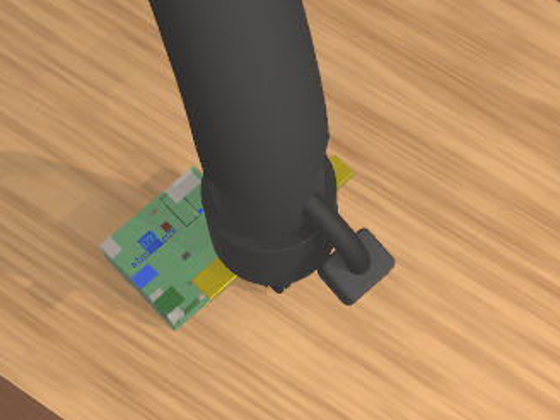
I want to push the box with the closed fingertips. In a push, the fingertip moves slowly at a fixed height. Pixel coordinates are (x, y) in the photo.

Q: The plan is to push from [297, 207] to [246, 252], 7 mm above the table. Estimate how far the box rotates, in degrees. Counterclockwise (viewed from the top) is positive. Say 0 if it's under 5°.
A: -12
